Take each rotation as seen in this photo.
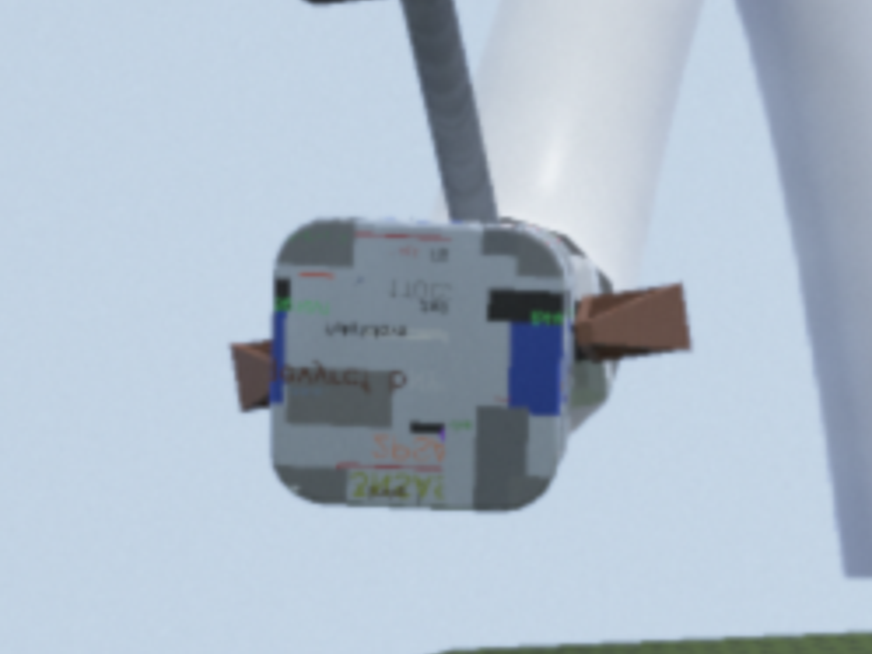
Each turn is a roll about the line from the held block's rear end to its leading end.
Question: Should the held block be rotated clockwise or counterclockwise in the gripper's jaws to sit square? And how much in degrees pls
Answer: counterclockwise, 11 deg
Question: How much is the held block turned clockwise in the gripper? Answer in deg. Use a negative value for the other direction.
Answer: +11
